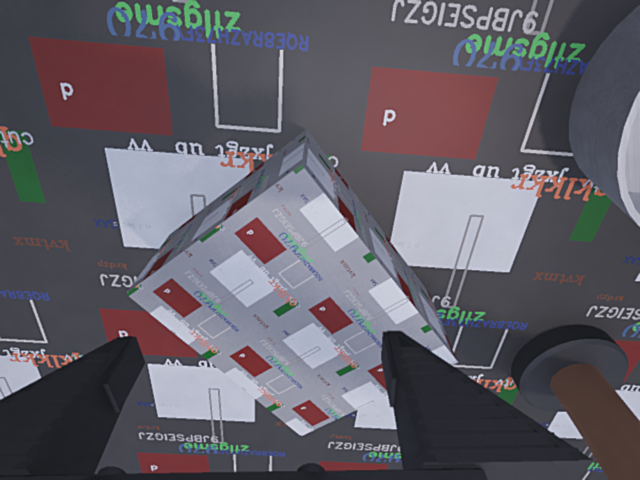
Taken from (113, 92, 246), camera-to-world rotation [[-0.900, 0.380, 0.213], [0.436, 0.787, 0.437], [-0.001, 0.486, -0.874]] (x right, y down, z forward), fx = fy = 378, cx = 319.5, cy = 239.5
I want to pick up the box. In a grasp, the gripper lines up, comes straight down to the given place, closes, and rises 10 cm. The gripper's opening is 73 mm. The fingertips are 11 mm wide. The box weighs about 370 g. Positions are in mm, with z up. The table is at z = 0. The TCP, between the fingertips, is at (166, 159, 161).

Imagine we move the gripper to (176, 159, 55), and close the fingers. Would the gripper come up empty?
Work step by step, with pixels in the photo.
Open fingertips: (205, 213) and (336, 210)
Their height above the table: 55 mm
Way in: a finger hits the box at (338, 232).
Answer: Yes.

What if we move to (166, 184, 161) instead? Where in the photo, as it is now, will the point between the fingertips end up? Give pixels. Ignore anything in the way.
(298, 396)

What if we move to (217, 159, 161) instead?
(128, 395)
